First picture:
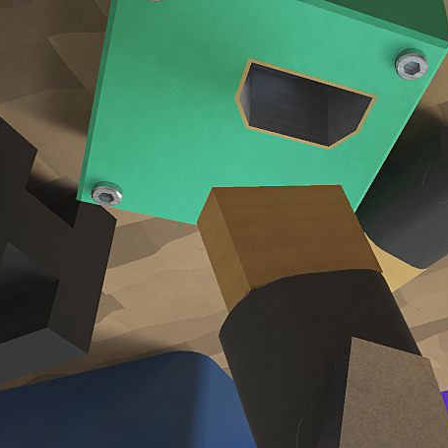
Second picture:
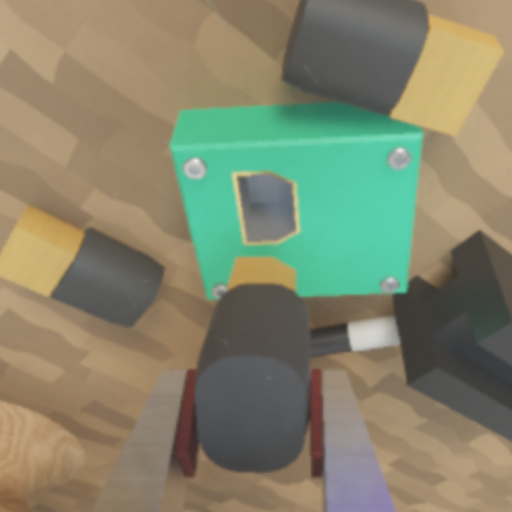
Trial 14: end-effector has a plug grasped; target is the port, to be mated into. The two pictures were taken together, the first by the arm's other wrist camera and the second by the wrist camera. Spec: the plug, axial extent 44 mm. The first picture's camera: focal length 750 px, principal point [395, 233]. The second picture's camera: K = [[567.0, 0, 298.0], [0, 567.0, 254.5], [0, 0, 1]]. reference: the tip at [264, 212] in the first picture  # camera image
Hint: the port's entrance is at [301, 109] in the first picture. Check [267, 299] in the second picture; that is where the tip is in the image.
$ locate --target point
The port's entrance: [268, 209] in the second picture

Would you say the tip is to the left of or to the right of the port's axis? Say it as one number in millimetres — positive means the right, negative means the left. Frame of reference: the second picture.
1.1

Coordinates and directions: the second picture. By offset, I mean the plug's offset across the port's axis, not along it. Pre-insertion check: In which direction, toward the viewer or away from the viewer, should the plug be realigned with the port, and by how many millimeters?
Toward the viewer, 5.8 mm

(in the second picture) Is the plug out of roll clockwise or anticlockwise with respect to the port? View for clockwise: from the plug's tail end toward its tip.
clockwise

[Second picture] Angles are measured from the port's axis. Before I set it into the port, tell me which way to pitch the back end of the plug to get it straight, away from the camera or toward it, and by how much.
Away from the camera by 21°

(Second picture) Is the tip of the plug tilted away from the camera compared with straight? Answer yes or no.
yes

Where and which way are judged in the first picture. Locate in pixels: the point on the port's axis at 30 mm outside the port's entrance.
[300, 234]

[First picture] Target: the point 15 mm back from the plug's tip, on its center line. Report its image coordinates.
[297, 291]

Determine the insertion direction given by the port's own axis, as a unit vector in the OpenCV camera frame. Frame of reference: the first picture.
[-0.08, -0.76, 0.64]

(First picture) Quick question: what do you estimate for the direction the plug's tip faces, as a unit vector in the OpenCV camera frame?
[-0.40, -0.79, 0.46]

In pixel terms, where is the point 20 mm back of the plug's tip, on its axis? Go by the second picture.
[261, 342]

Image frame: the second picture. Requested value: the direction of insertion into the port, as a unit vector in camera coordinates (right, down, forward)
[0.00, -0.68, 0.73]

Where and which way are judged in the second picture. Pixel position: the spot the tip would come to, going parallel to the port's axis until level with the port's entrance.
[271, 226]

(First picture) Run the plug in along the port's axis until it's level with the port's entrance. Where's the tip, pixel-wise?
[269, 101]

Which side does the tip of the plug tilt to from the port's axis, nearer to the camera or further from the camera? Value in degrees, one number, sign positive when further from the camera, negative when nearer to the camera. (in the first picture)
-7
